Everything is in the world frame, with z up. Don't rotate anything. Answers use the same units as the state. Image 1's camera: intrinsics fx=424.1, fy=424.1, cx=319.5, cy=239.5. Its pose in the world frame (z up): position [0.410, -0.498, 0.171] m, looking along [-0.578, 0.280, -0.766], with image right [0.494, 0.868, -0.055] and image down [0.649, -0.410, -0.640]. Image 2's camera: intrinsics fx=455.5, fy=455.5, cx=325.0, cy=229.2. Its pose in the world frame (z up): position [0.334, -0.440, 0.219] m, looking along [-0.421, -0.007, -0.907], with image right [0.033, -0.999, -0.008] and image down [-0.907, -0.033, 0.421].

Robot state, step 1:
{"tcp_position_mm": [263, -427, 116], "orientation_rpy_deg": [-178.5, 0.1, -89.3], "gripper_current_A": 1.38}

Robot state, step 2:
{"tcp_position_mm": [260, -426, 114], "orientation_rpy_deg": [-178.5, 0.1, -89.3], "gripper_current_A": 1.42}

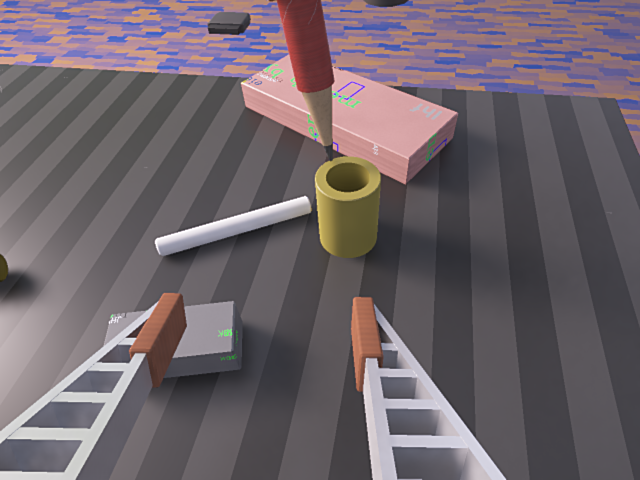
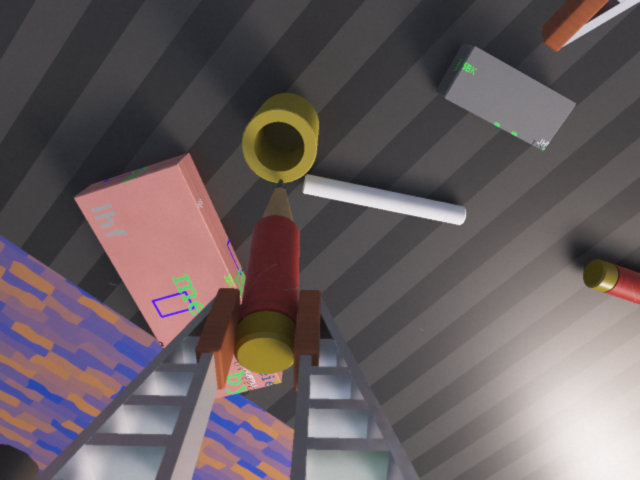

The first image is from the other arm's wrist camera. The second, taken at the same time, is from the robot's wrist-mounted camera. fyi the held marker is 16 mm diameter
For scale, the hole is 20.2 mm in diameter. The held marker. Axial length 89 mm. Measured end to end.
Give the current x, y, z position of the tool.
[260, -426, 114]
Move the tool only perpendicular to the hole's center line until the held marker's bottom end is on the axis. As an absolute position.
[274, -425, 114]
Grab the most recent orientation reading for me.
[-178.5, 0.1, -89.3]
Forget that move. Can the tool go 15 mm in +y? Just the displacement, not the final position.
[0, 15, 0]
